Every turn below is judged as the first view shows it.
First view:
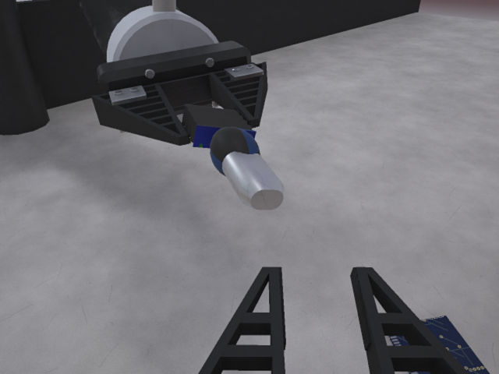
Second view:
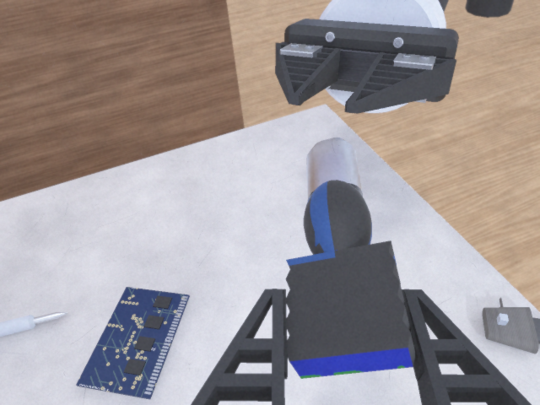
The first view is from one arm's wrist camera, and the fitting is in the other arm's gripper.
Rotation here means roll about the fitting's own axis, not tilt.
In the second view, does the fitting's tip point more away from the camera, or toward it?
Away
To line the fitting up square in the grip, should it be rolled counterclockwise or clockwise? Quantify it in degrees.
19° counterclockwise
